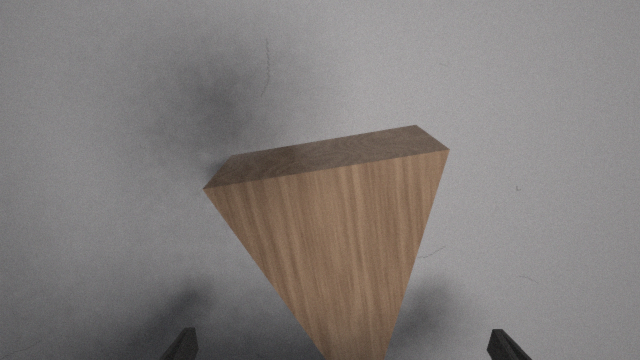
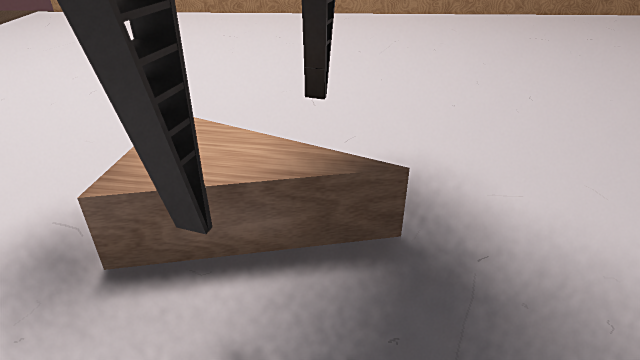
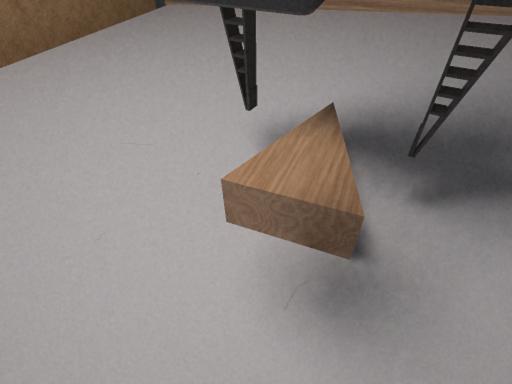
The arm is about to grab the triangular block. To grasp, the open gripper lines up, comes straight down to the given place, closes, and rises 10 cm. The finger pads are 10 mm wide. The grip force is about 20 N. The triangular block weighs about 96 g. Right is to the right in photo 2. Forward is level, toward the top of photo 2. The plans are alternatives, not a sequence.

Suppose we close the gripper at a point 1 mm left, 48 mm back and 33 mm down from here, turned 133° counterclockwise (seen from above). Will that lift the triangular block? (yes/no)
no

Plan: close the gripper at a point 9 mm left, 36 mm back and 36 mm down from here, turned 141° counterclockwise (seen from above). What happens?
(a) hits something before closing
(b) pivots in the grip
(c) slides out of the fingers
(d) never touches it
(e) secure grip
a

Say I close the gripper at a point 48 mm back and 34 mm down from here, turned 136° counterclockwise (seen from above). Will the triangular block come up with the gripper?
No.

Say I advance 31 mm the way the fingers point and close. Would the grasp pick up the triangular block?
Yes.

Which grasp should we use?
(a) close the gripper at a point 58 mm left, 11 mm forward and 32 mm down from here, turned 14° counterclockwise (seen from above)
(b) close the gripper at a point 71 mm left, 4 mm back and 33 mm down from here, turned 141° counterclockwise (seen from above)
(a)

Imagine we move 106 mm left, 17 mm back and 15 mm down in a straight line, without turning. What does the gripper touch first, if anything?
The triangular block

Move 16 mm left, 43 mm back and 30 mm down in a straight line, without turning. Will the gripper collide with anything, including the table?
Yes.

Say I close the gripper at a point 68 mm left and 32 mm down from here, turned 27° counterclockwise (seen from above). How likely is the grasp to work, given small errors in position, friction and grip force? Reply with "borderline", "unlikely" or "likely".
borderline

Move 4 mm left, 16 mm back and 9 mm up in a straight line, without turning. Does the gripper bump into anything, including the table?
No
